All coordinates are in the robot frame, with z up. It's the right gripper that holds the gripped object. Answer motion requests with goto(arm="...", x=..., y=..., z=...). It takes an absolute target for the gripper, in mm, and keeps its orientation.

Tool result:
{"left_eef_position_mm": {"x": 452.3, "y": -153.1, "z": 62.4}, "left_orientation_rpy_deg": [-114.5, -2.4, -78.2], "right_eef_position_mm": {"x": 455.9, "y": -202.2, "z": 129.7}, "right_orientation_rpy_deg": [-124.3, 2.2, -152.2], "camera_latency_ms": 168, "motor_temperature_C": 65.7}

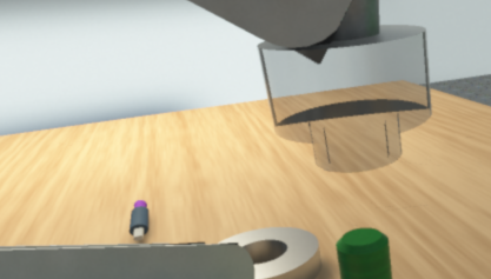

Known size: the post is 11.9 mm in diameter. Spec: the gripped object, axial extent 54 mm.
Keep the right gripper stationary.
goto(arm="right", x=455.9, y=-202.2, z=129.7)
